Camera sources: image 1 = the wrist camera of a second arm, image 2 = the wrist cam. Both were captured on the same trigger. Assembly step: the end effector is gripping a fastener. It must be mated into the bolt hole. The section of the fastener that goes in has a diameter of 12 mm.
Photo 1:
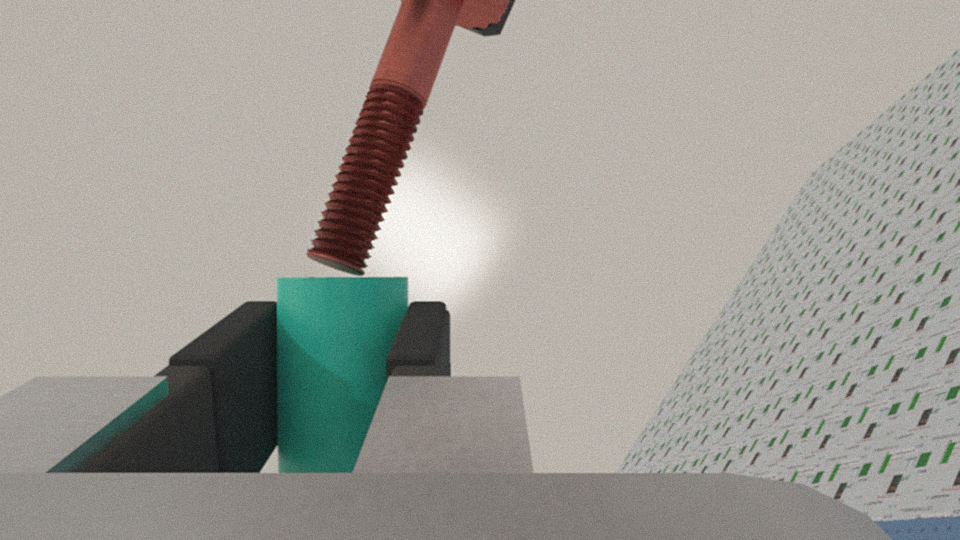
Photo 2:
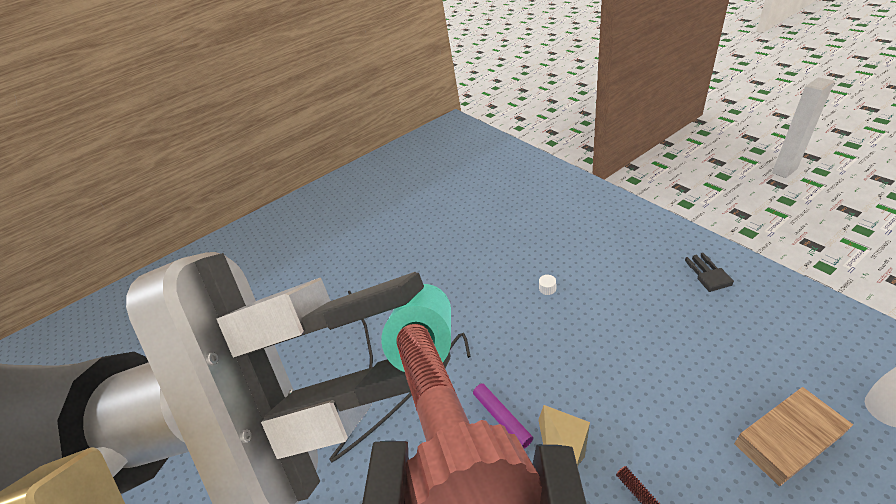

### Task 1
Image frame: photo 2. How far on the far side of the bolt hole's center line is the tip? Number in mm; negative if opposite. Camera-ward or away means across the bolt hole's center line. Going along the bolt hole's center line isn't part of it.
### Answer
-0.9
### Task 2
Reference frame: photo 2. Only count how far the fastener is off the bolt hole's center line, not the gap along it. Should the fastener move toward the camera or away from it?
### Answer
away
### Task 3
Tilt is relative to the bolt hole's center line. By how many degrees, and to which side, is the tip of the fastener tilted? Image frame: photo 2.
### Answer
19° to the left
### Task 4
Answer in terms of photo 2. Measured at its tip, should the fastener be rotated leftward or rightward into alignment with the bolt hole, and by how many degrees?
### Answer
Rightward, 19°
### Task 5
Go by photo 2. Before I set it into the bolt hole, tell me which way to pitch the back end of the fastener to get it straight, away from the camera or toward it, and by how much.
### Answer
Toward the camera by 10°
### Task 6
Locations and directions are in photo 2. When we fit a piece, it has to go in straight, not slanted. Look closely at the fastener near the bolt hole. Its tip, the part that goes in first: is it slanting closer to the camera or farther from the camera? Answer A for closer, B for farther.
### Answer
A
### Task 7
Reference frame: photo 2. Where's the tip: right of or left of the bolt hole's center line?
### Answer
Left
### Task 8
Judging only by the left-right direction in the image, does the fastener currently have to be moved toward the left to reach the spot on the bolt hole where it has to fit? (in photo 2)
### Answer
No
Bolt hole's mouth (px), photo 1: [343, 277]
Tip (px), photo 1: [334, 266]
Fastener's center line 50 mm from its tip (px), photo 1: [421, 33]
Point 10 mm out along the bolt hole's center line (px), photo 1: [343, 224]
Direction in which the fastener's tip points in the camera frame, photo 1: [-0.31, 0.94, -0.16]
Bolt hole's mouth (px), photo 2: [416, 340]
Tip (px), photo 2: [412, 338]
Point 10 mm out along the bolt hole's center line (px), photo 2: [413, 348]
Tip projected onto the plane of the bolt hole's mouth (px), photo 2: [413, 336]
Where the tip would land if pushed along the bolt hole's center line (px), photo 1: [334, 277]
